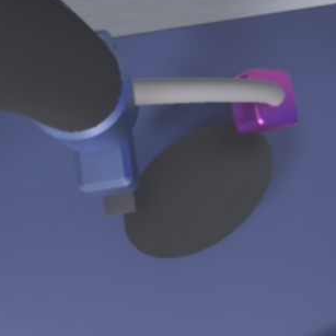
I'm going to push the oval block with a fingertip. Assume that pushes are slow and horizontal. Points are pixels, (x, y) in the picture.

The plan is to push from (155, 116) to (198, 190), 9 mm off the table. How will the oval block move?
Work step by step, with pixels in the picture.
In the picture, it goes mostly down.
The center of mass is at (198, 190).
The push's line passes through the center of mass.
Pushing down, through the center of mass, slides it with almost no turn.
Answer: It slides along with almost no turn.
